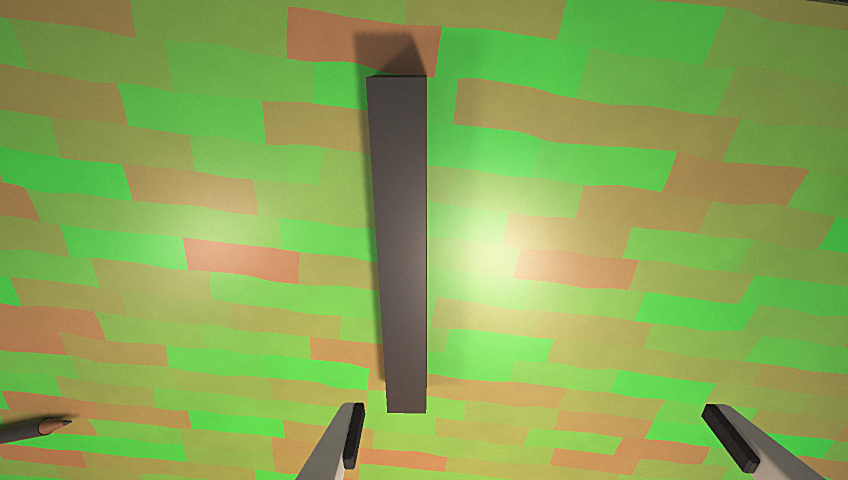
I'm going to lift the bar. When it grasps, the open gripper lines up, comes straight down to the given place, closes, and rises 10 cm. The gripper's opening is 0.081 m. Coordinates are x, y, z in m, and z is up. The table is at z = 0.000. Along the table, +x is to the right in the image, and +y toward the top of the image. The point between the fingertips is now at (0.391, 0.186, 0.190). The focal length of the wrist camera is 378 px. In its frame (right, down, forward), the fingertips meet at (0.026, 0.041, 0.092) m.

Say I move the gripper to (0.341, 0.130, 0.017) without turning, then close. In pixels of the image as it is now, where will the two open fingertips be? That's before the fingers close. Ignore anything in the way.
(341, 261) and (453, 260)

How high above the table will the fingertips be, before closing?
0.017 m

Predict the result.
It's held firmly, and lifts cleanly.

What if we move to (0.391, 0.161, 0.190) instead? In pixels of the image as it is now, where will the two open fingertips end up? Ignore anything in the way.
(371, 472) and (672, 475)

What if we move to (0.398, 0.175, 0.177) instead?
(397, 395) and (683, 396)

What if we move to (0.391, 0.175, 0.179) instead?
(373, 402) and (664, 403)

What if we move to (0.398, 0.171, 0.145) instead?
(406, 332) and (629, 332)

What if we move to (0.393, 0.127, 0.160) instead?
(394, 451) and (607, 453)

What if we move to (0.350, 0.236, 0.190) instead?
(132, 216) and (561, 210)

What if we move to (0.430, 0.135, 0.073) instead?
(471, 302) and (612, 302)

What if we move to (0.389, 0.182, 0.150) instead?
(380, 319) and (617, 318)
